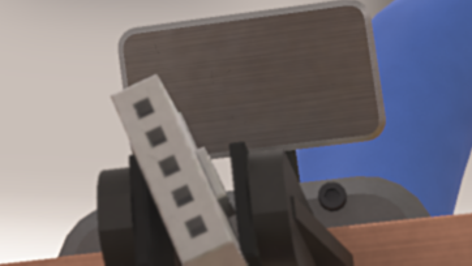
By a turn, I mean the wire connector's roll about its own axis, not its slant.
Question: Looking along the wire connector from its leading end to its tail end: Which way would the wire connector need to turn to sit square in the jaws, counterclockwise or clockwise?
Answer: Clockwise

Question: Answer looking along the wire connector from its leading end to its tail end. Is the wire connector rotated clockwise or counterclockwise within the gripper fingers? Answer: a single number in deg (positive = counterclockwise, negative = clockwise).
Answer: +19

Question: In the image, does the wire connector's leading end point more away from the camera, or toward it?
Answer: Toward

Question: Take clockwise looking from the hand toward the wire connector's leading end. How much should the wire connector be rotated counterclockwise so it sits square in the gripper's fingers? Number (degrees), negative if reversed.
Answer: +19

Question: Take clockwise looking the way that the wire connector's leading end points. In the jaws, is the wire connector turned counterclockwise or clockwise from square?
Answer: Clockwise
